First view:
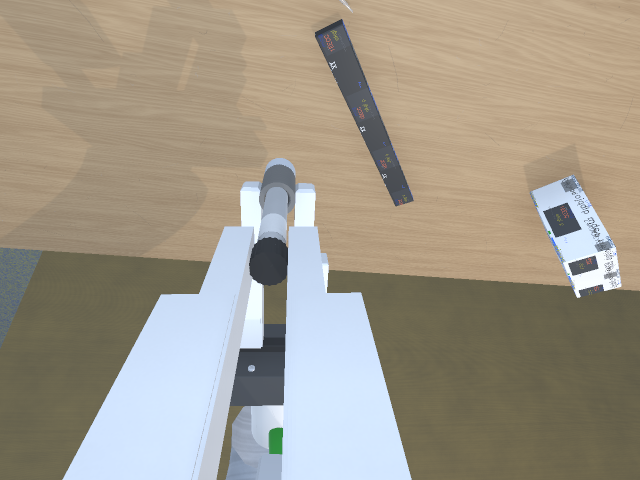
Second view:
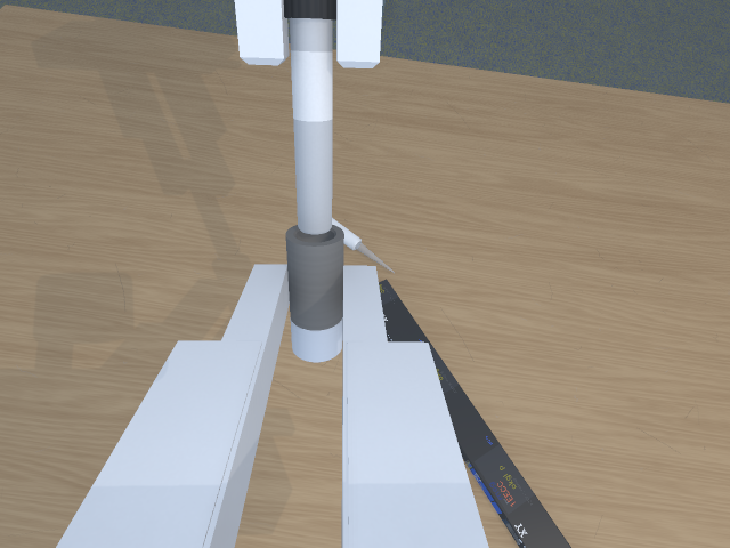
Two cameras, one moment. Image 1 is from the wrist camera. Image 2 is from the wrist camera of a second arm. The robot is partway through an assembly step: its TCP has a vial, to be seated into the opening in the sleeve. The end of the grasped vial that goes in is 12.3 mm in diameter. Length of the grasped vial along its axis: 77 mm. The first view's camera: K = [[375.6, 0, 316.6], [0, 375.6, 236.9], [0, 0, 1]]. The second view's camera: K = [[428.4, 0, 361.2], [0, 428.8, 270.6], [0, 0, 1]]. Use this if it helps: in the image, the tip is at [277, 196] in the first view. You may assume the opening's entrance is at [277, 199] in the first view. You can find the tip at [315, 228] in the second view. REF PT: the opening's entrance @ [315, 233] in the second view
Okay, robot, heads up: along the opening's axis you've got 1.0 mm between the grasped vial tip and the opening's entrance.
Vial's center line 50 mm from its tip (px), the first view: [272, 236]
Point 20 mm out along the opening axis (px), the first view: [275, 213]
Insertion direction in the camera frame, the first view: [-0.05, -0.46, 0.89]
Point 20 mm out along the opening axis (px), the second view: [314, 178]
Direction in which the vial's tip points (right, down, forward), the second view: [-0.04, 0.87, 0.49]
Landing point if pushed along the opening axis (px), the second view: [315, 230]
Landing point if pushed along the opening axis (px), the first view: [277, 195]
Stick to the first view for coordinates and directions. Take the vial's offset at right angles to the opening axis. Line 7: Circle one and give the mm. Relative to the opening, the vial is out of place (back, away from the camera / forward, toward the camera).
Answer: Forward, toward the camera, 2 mm
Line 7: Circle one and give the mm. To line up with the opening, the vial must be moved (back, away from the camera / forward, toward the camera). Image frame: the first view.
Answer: Back, away from the camera, 2 mm
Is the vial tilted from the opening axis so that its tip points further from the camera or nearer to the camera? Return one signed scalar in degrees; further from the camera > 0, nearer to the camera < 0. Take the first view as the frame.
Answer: 0.0
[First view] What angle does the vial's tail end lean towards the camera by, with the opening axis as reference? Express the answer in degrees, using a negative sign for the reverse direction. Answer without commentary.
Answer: 0.0
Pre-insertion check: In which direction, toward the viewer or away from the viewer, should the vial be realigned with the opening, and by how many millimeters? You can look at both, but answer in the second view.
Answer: Toward the viewer, 2 mm
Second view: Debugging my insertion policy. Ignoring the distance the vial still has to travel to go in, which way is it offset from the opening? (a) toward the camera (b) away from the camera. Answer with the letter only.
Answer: b
